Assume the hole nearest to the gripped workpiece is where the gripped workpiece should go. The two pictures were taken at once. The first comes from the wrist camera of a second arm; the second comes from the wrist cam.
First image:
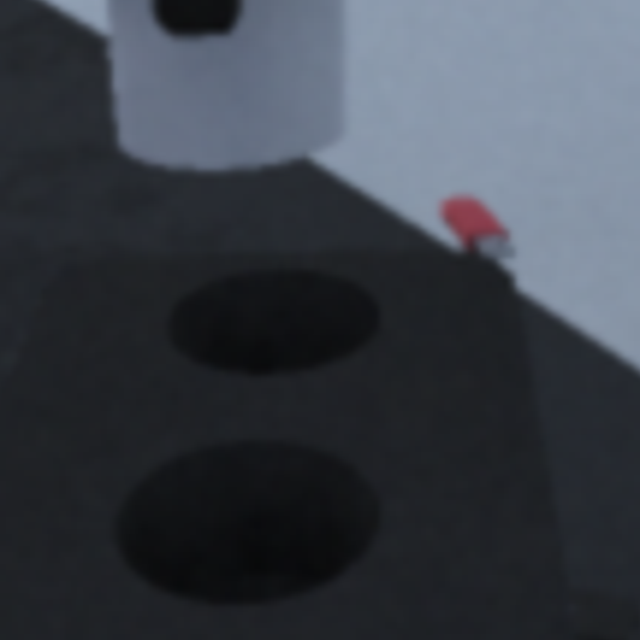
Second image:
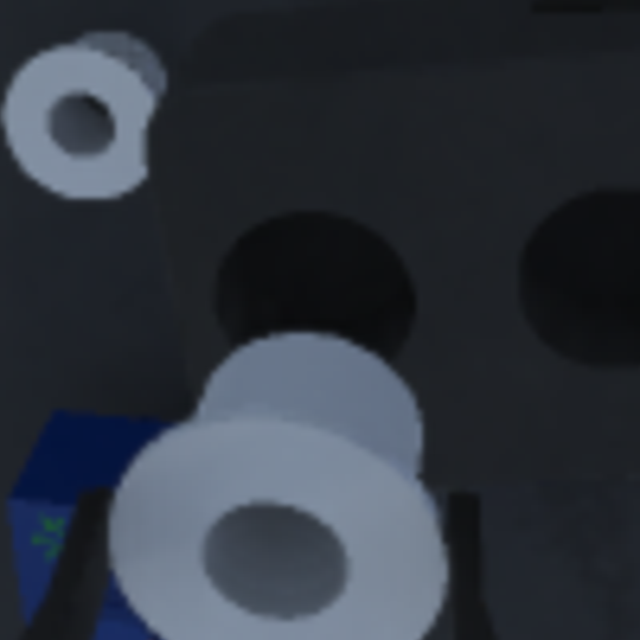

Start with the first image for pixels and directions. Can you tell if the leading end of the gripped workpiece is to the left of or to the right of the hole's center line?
left

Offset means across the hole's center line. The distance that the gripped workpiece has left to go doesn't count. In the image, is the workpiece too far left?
Yes

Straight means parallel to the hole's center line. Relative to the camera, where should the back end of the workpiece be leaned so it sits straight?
Toward the camera

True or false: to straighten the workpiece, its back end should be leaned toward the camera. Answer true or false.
true
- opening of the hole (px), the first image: [273, 318]
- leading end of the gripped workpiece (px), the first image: [233, 129]
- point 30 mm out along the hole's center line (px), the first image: [257, 81]
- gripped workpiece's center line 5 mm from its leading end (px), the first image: [231, 86]
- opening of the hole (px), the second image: [314, 302]
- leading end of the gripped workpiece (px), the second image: [310, 430]
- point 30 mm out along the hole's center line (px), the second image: [287, 435]
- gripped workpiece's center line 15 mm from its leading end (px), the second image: [288, 510]
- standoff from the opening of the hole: 25 mm
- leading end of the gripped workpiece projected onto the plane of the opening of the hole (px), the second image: [329, 320]
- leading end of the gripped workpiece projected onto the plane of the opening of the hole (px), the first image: [249, 325]

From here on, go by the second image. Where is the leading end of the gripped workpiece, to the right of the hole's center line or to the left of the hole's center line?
right

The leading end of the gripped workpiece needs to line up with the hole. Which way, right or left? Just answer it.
left
